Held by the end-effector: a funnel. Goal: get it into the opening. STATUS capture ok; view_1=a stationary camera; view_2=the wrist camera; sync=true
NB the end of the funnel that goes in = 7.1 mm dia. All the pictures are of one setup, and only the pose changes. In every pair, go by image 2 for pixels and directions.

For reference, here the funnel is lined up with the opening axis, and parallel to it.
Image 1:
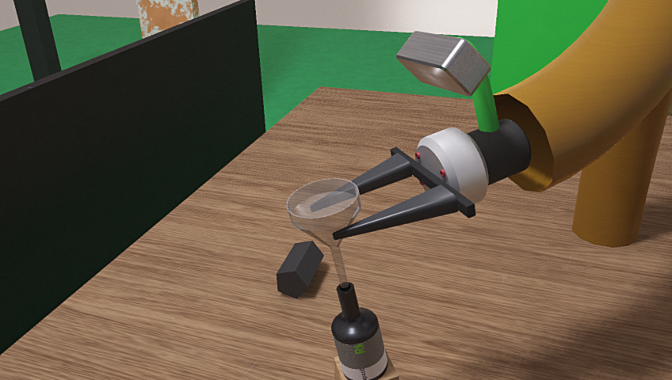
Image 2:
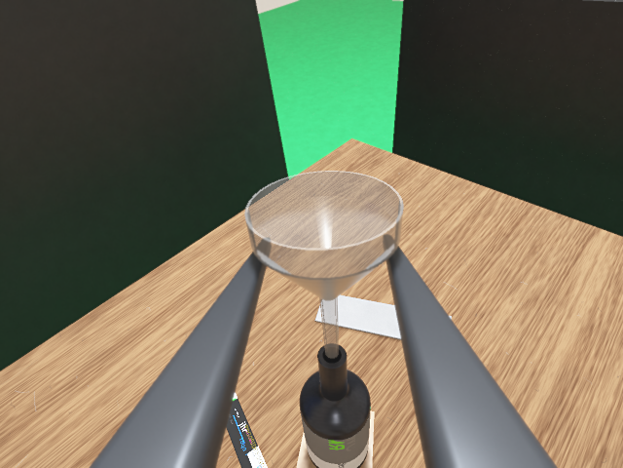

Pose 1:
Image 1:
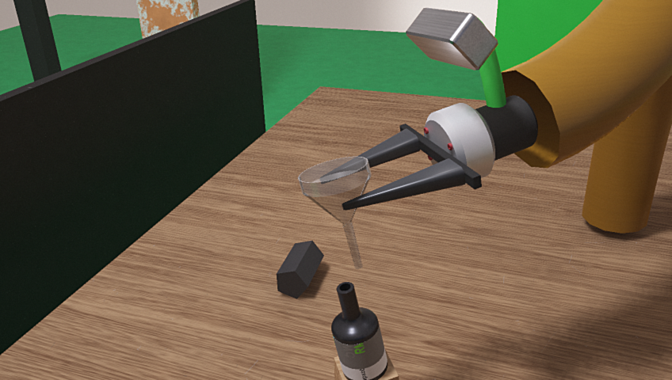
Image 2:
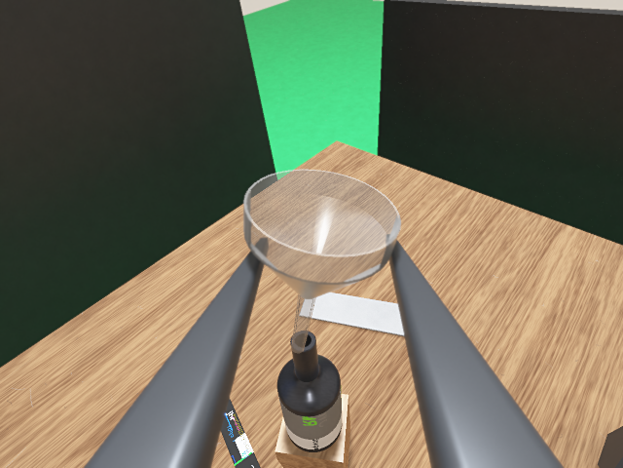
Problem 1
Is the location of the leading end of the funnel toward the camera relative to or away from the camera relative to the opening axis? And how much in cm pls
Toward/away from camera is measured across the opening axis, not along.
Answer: toward, 1.29 cm
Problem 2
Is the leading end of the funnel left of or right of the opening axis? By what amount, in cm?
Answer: left, 0.30 cm
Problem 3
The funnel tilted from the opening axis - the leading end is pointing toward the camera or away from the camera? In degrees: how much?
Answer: away, 4°
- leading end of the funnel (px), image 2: [297, 347]
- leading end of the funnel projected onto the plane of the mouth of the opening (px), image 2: [300, 364]
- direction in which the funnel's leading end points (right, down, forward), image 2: [-0.13, 0.79, 0.59]
